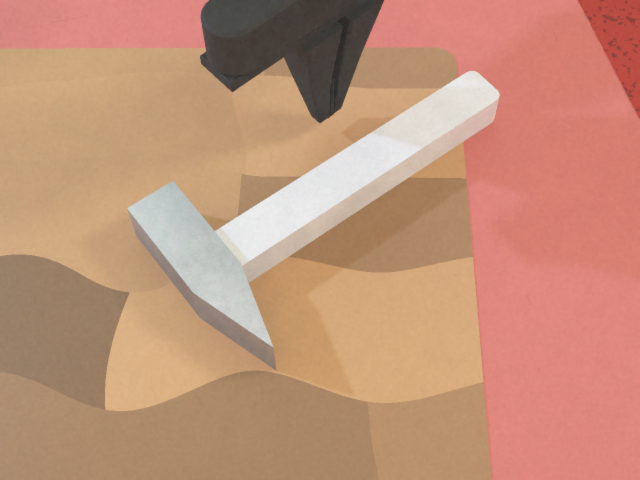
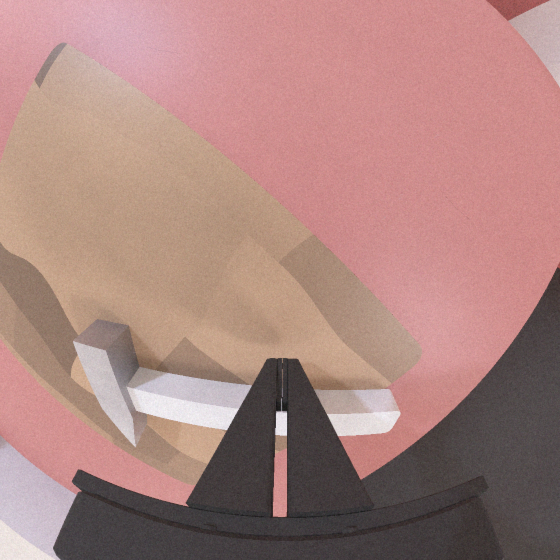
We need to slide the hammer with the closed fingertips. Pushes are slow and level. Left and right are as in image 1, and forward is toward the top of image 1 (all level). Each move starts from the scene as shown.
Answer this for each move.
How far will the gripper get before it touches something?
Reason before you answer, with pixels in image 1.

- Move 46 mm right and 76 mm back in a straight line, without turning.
Path of the gripper's tip: (326, 113) to (426, 243)
Height above the table: 10 mm to 10 mm
After 24 mm, a finger hits the hammer at (344, 149).
Answer: About 24 mm

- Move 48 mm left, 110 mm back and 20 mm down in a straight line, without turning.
Path of the gripper's tip: (326, 113) to (225, 328)
Height above the table: 10 mm to -10 mm
After 46 mm, a finger hits the hammer at (278, 191).
Answer: About 46 mm

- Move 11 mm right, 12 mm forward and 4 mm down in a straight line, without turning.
Path of the gripper's tip: (326, 113) to (347, 99)
Height above the table: 10 mm to 6 mm
Nothing is in the way.
Answer: All the way

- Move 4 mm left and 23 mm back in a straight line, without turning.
Path of the gripper's tip: (326, 113) to (319, 150)
Height above the table: 10 mm to 10 mm
Nothing is in the way.
Answer: All the way

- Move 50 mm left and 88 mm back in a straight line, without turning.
Path of the gripper's tip: (326, 113) to (217, 266)
Height above the table: 10 mm to 10 mm
After 60 mm, a finger hits the hammer at (255, 205).
Answer: About 60 mm
